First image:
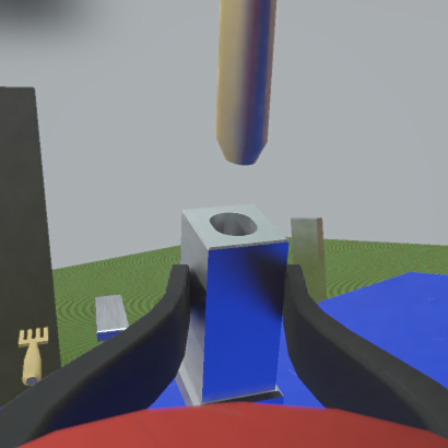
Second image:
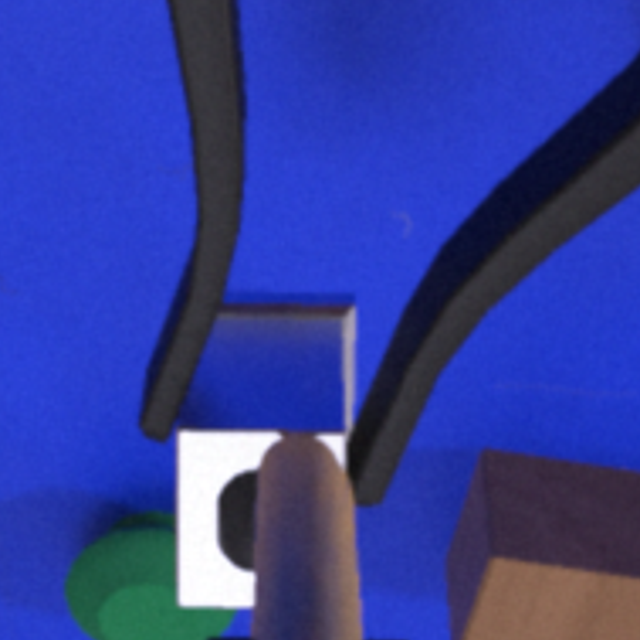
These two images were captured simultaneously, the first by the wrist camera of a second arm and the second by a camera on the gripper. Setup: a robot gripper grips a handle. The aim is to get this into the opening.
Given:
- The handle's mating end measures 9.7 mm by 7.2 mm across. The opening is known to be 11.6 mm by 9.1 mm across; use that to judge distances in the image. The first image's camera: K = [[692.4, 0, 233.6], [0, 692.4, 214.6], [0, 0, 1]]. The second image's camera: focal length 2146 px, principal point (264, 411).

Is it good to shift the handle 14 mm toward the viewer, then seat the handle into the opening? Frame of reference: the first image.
No. That move goes the wrong way. Twist the handle 25.8° clockwise, as seen from its back end. Shift the handle 14 mm away from the viewer. Then slide it straight in.
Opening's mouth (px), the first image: (233, 223)
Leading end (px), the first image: (240, 160)
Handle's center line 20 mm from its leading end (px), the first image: (245, 44)
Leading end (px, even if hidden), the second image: (304, 467)
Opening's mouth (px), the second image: (260, 521)
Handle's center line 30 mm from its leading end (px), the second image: (306, 613)
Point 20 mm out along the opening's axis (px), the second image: (254, 608)
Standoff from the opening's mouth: 19 mm
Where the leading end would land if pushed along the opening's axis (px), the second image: (305, 396)
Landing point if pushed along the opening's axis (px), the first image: (234, 254)
